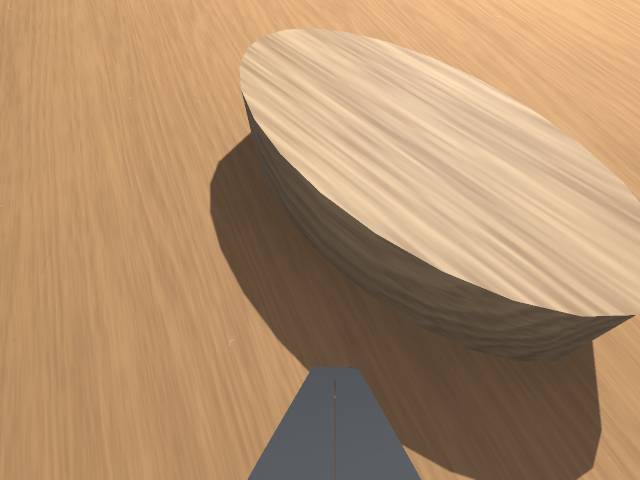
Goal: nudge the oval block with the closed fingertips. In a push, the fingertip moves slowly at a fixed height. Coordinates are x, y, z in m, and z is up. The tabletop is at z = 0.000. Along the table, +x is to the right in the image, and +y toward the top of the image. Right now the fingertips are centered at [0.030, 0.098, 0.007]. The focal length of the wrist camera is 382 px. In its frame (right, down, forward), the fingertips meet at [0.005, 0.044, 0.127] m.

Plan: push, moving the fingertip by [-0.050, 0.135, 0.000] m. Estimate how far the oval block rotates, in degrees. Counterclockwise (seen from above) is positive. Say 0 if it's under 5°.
0
